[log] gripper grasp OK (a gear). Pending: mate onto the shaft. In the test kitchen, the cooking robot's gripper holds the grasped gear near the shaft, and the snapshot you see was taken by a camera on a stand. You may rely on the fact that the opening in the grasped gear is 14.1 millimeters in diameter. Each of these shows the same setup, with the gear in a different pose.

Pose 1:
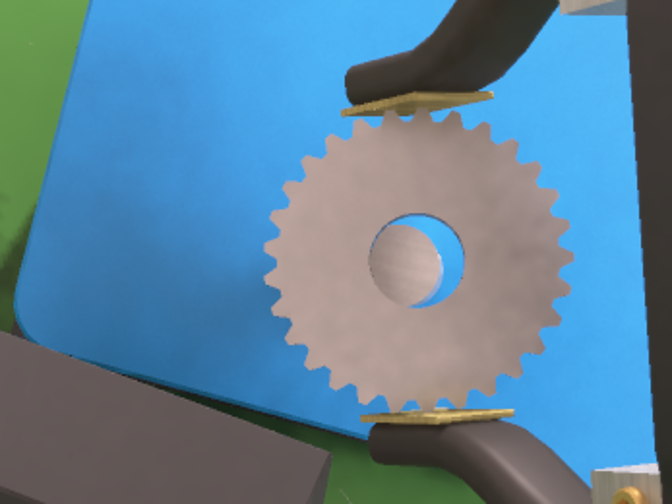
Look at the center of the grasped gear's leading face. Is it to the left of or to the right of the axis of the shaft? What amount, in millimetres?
right, 3.9 mm
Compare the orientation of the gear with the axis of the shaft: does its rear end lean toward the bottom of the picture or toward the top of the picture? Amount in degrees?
up, 1°
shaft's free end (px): (397, 265)

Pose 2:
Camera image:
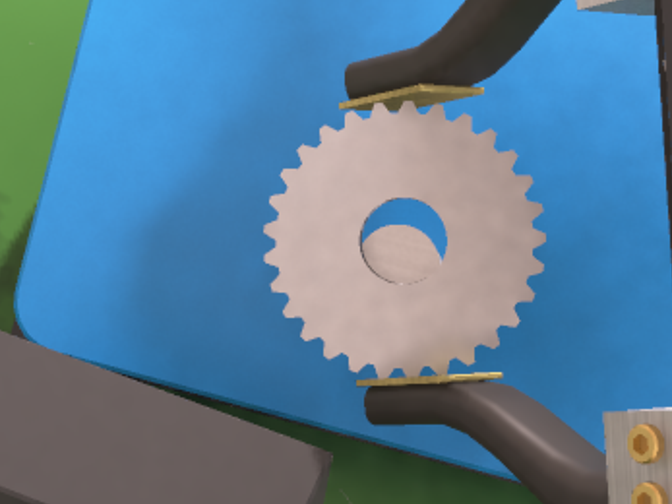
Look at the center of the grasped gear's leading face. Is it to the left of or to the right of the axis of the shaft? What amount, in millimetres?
right, 1.1 mm
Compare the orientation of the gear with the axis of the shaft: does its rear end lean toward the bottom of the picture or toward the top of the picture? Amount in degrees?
down, 2°
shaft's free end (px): (397, 265)

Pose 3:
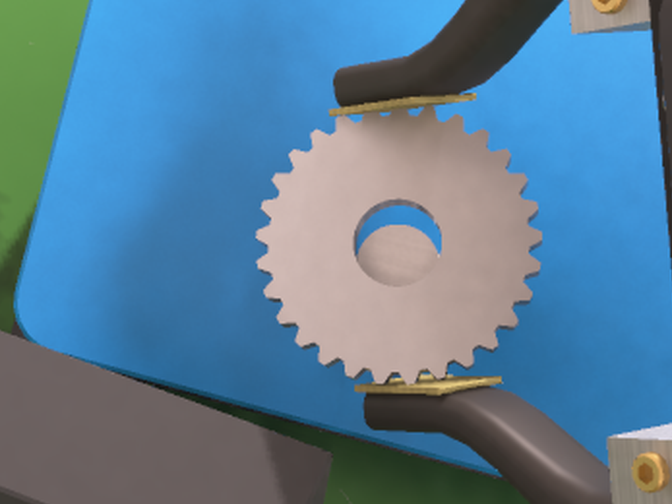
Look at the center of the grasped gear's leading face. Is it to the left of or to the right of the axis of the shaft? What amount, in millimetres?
right, 0.5 mm
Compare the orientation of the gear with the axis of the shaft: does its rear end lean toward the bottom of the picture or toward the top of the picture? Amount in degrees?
up, 6°
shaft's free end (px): (397, 265)

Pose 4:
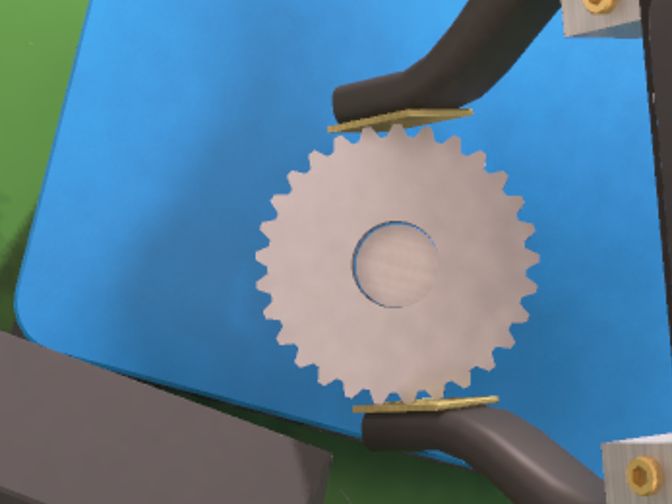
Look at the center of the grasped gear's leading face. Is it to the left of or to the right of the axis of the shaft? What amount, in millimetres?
0.0 mm
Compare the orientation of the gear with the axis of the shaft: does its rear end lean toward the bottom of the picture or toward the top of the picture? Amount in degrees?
0°
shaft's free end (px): (397, 265)

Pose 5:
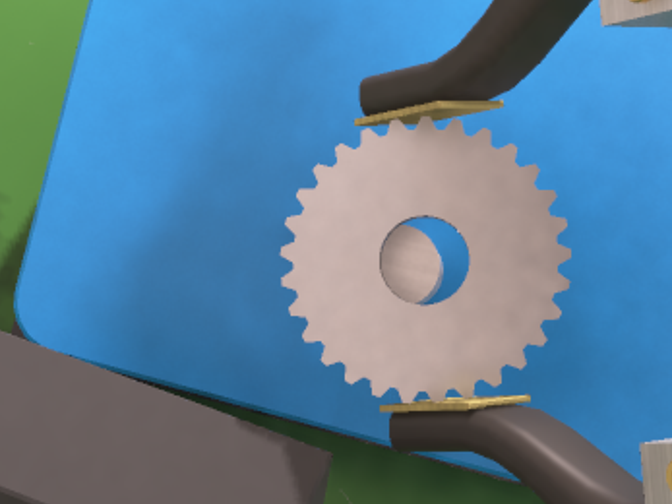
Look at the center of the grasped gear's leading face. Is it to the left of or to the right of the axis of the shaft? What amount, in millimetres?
right, 4.7 mm
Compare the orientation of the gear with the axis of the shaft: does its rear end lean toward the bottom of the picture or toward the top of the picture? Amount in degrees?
0°
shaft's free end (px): (397, 265)

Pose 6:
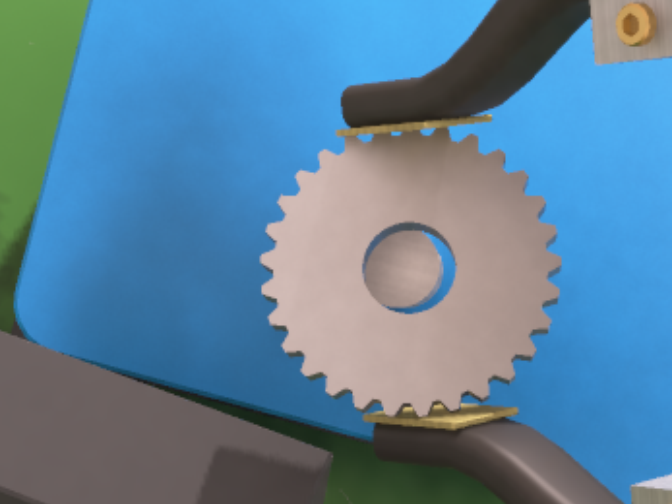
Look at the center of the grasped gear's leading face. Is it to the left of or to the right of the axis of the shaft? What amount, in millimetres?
right, 2.8 mm
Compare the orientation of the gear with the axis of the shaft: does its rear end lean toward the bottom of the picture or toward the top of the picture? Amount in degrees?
up, 8°
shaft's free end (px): (397, 265)

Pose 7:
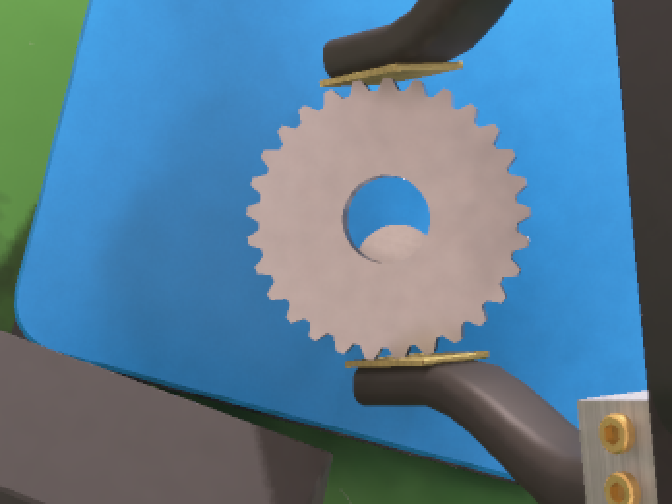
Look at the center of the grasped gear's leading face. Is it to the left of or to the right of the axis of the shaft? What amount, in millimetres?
left, 1.1 mm
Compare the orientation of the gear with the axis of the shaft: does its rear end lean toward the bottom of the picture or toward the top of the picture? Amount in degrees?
down, 2°
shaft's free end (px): (397, 265)

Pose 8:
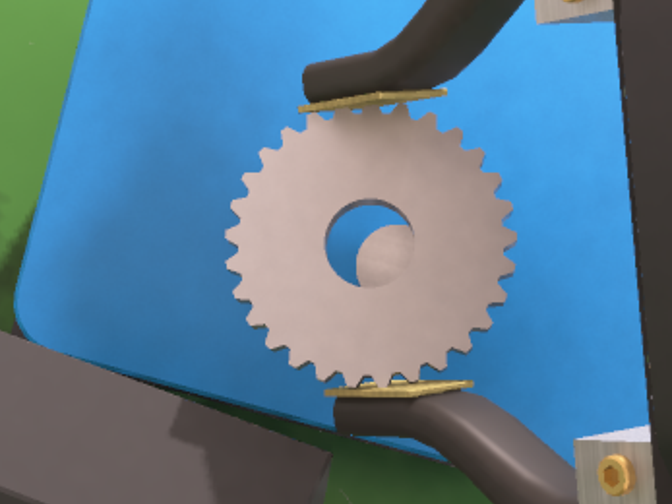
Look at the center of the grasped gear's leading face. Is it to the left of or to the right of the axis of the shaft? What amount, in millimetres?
left, 3.8 mm
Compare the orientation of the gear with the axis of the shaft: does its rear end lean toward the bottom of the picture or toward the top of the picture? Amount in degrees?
up, 5°
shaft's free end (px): (397, 265)
